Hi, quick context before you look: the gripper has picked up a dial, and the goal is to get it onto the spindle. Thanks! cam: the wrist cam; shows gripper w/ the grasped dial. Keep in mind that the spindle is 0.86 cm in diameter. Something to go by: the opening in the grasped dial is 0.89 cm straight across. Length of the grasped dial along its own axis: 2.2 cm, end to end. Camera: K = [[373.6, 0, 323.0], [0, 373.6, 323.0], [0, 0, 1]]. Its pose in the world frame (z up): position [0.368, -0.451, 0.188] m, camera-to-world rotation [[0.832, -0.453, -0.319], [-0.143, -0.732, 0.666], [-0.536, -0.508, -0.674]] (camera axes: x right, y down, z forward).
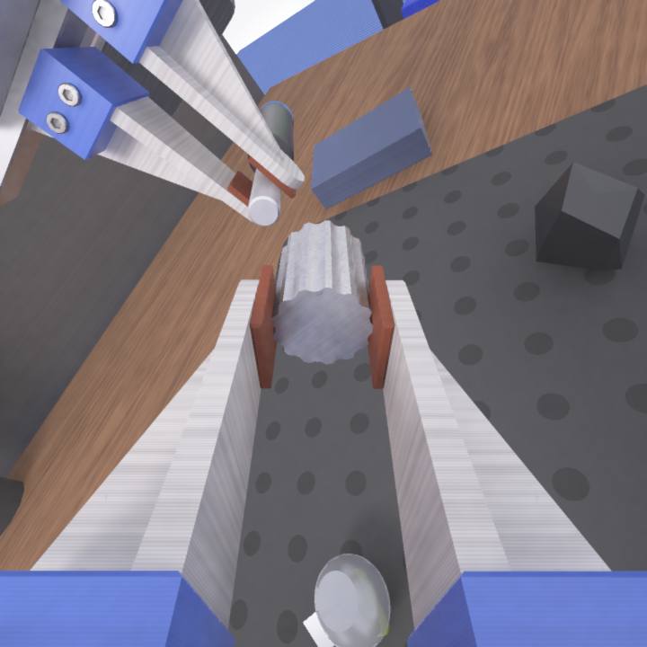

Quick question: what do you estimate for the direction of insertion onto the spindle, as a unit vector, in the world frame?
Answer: [0.00, 0.99, -0.14]
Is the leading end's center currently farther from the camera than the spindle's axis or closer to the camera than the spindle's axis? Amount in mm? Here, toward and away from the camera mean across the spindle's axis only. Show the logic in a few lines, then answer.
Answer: Leading end at (322, 258), spindle at (263, 212)
Gap along the axis ≈ 26.0 mm
Pushed straight on, it lands at (316, 207)
Its miss has a component of 6.5 px closer to the camera
Scale that way ≈ 3.57 px/mm
Offset = 6.5 / 3.57 = 1.8 mm
So: 1.8 mm closer
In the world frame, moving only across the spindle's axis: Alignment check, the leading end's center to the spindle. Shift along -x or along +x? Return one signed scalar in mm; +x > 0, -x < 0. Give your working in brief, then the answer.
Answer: Move right ≈ -14.1 mm, along [0.80, -0.09, -0.60]
Move farther from the camera ≈ 1.8 mm, along [-0.60, -0.11, -0.79]
x: -14.1 × 0.8 + 1.8 × -0.6 = -12.4 mm
So: -12.4
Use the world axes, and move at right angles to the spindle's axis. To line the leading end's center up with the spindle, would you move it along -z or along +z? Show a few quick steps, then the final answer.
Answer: Move right ≈ -14.1 mm, along [0.80, -0.09, -0.60]
Move farther from the camera ≈ 1.8 mm, along [-0.60, -0.11, -0.79]
z: -14.1 × -0.6 + 1.8 × -0.79 = 7.0 mm
So: +z
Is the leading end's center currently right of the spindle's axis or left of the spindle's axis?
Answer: Right
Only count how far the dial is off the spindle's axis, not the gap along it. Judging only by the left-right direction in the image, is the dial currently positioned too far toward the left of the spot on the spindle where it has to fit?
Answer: No
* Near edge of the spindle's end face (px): (263, 199)
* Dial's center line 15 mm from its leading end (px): (322, 301)
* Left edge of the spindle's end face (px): (249, 212)
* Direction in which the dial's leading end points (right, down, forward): [0.00, -0.67, 0.75]
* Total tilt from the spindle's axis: 4°
